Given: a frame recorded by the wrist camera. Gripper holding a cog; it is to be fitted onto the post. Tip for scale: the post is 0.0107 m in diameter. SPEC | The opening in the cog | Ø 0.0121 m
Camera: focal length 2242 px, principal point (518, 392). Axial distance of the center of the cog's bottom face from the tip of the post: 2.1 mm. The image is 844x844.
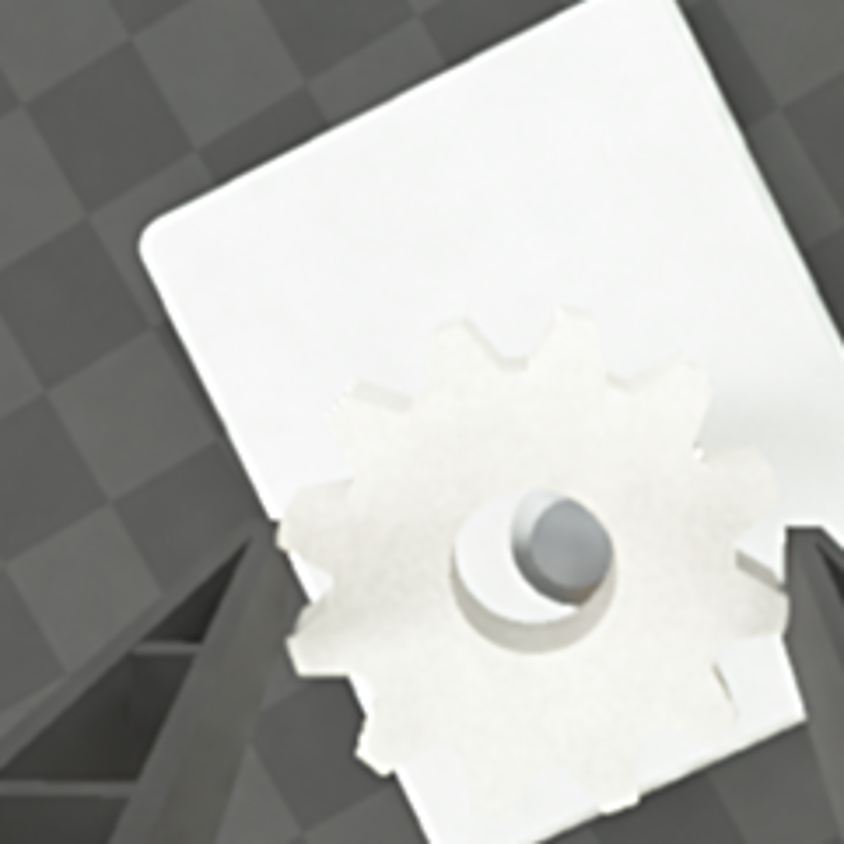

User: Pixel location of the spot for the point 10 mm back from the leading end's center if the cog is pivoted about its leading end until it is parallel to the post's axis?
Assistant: (520, 563)

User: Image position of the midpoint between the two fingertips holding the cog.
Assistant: (533, 578)

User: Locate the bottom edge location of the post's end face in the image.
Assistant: (575, 587)

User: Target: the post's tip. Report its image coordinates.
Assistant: (575, 542)

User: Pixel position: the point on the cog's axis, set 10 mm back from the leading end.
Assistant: (533, 569)

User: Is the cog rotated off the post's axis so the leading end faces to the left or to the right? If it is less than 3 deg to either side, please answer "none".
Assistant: left

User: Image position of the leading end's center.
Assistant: (534, 543)

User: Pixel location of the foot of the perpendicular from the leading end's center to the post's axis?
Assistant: (572, 546)

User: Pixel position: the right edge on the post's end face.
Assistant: (620, 543)

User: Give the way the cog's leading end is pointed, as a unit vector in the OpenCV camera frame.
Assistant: [0.01, -0.12, 0.99]

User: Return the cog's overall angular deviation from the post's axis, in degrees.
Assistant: 6 deg
